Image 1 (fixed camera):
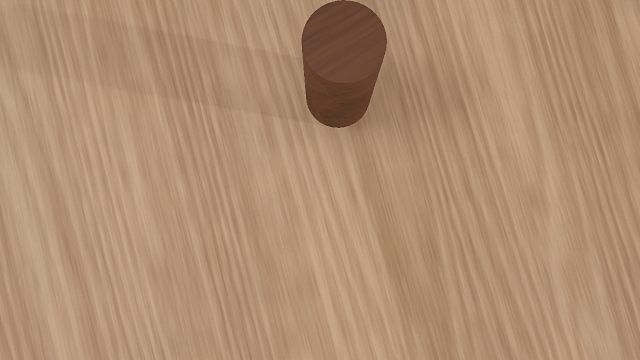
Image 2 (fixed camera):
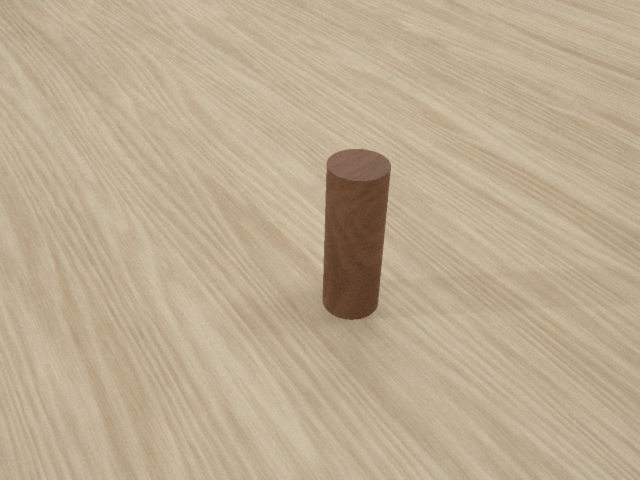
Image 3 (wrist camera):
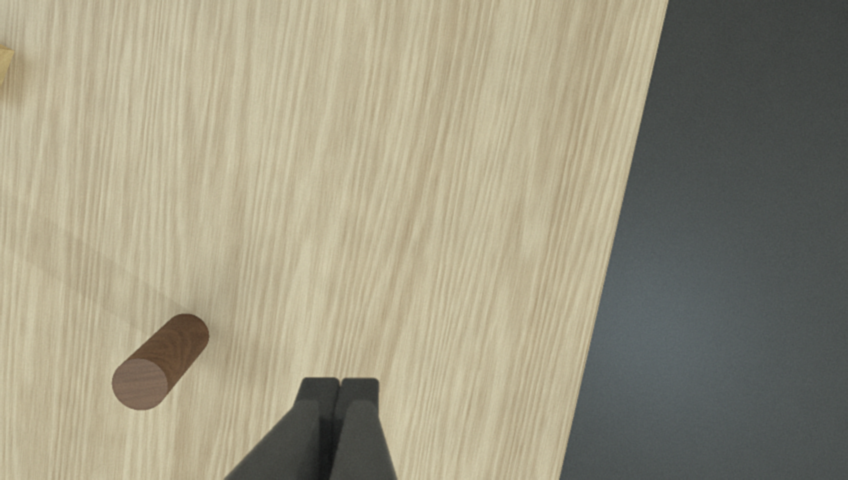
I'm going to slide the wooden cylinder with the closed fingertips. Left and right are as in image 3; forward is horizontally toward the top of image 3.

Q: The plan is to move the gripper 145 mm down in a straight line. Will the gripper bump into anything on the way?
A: No.
